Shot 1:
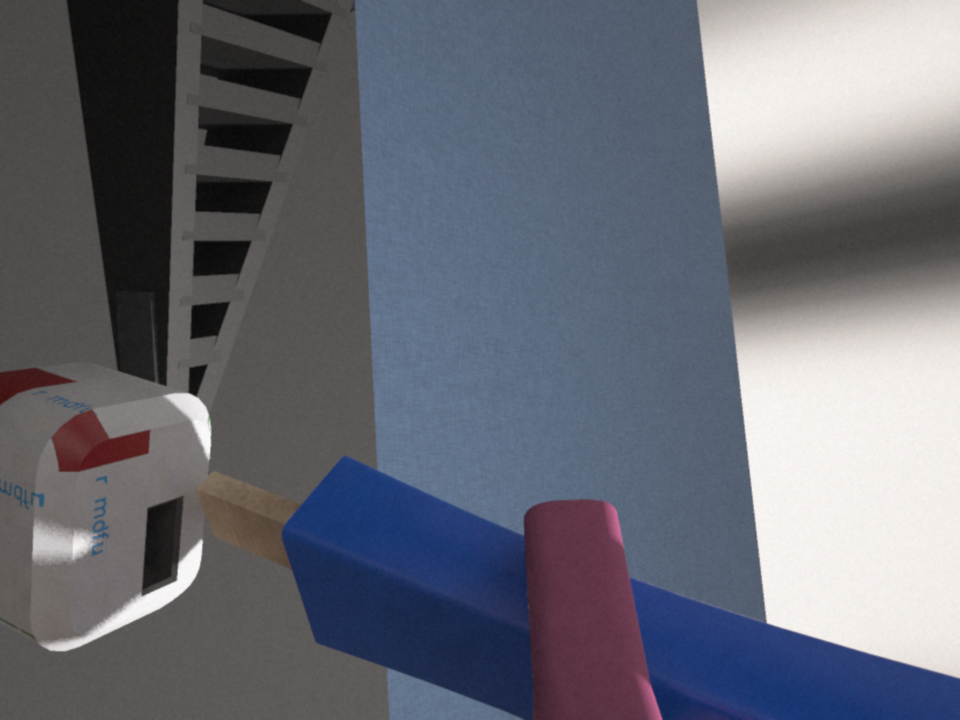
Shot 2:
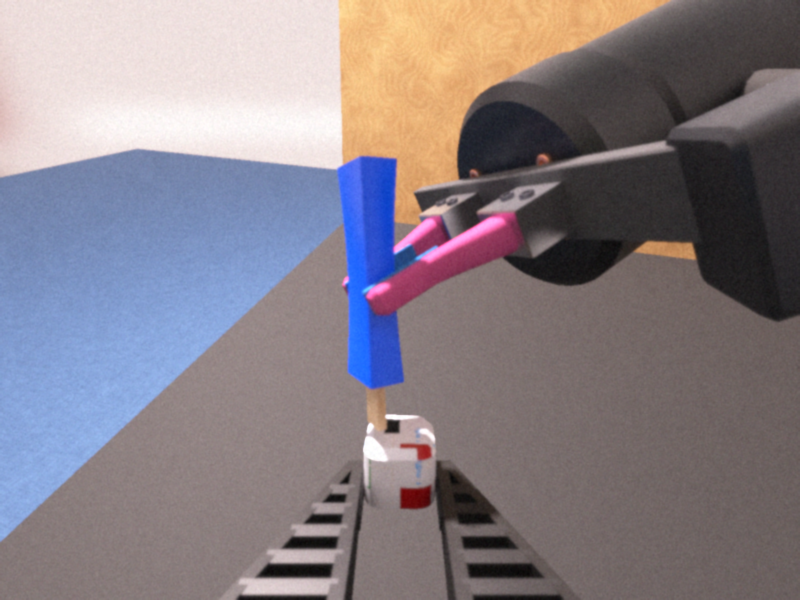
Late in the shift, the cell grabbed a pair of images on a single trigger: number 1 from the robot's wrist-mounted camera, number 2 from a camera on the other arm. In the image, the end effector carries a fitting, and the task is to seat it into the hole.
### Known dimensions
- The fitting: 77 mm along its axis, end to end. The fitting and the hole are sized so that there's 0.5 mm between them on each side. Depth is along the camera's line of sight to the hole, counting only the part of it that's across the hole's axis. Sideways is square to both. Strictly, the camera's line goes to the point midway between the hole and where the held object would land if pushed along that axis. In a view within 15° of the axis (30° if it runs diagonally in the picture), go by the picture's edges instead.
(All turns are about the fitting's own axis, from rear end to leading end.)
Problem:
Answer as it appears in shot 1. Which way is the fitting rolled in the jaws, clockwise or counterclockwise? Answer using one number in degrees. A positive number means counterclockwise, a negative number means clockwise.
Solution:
4.9

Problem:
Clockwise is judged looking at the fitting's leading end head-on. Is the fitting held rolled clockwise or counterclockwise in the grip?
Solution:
Clockwise

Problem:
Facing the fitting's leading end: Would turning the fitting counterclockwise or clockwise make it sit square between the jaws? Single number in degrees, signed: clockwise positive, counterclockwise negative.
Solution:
-4.9

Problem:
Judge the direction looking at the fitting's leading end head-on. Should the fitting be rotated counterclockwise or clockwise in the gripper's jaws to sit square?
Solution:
Counterclockwise
